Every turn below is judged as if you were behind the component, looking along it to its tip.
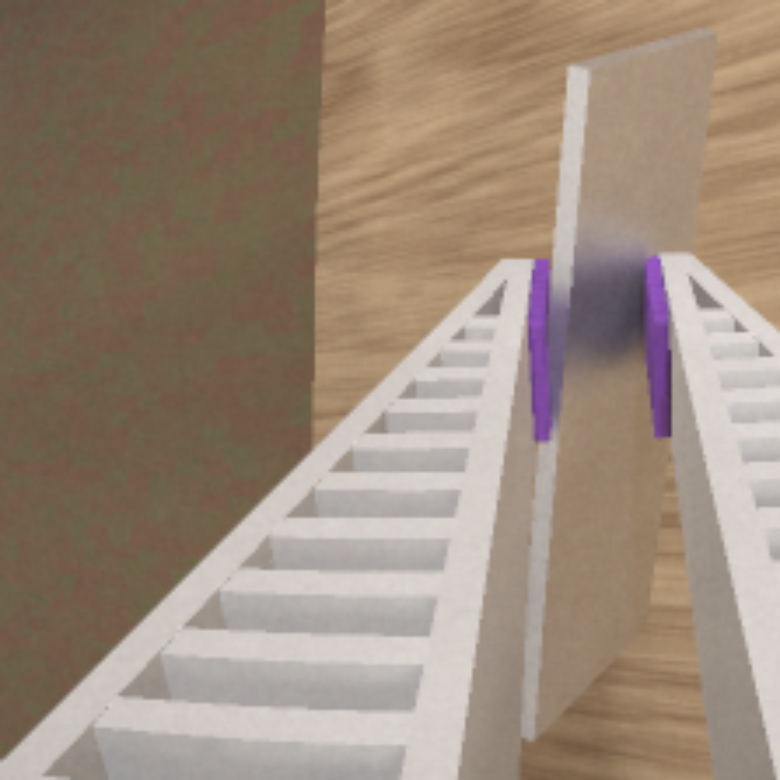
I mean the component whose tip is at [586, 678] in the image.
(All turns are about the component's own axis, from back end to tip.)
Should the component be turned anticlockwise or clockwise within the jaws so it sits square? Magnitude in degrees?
31° anticlockwise
